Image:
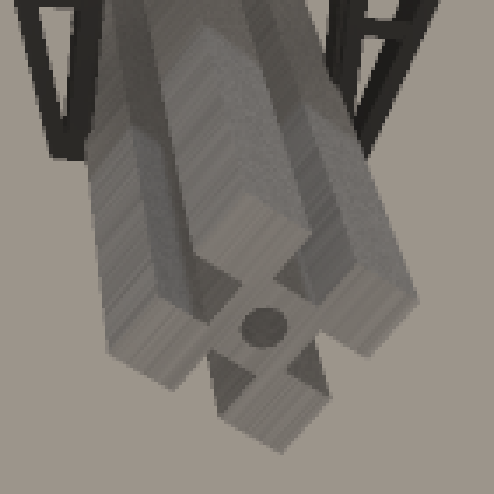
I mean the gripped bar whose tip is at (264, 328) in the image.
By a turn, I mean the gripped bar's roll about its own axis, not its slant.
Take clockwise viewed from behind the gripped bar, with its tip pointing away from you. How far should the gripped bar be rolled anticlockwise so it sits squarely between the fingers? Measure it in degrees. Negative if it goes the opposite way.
-29

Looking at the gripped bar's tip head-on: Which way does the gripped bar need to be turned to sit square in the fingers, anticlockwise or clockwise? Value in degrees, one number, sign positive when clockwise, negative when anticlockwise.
-29

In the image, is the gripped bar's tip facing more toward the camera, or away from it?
Toward
